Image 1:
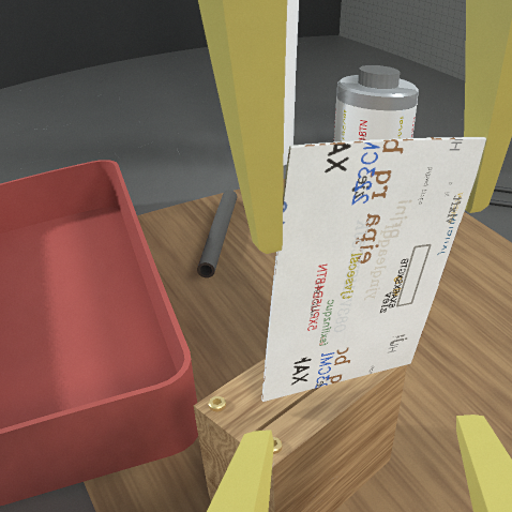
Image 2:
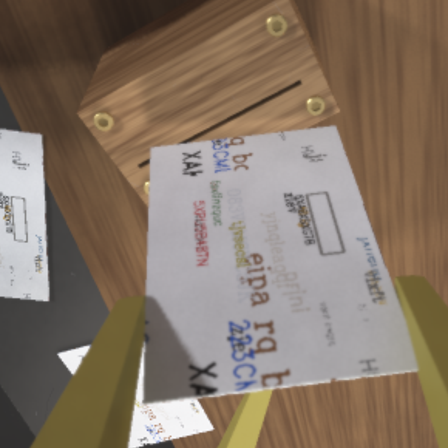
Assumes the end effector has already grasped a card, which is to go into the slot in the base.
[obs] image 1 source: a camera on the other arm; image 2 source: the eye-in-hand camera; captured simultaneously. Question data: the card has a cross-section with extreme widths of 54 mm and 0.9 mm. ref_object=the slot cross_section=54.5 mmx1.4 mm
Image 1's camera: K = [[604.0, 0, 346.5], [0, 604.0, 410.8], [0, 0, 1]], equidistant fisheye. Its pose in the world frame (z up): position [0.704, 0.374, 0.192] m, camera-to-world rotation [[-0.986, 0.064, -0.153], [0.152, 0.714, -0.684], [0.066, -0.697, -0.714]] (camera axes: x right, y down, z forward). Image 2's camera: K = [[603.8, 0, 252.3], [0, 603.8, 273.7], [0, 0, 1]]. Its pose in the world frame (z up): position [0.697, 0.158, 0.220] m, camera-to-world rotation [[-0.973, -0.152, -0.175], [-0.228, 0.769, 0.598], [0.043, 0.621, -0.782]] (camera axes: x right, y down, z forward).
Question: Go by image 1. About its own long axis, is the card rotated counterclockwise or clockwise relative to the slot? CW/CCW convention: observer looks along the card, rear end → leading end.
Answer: Clockwise
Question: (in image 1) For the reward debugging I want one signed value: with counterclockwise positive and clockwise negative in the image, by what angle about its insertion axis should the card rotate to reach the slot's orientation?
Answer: 23.1°
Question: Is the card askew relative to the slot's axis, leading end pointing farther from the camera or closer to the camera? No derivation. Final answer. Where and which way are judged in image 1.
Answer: Farther
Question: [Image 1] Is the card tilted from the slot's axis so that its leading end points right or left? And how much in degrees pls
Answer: Left, 5.8°
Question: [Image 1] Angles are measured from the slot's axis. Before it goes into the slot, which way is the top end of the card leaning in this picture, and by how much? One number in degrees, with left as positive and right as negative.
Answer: -5.8°
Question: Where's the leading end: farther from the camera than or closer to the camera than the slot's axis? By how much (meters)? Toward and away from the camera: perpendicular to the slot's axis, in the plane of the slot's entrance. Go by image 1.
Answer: Farther, 0.0009 m
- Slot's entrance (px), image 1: [315, 388]
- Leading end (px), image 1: [340, 380]
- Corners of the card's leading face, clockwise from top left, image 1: [265, 399], [406, 362], [407, 364], [266, 401]
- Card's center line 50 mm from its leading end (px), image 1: [369, 258]
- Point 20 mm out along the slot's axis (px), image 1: [317, 341]
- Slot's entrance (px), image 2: [216, 126]
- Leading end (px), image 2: [243, 137]
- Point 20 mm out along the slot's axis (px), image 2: [216, 158]
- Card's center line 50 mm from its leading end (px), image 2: [262, 256]
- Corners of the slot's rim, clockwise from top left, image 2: [139, 163], [297, 81], [299, 85], [142, 167]
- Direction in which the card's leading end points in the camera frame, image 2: [-0.10, -0.71, 0.69]
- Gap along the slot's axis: 0.0032 m
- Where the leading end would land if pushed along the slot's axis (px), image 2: [243, 132]
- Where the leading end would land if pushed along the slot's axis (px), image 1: [339, 388]
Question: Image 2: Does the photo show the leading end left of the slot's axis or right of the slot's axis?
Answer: Right
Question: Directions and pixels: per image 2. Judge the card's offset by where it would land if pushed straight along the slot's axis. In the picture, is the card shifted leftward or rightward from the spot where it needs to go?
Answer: It's shifted rightward.
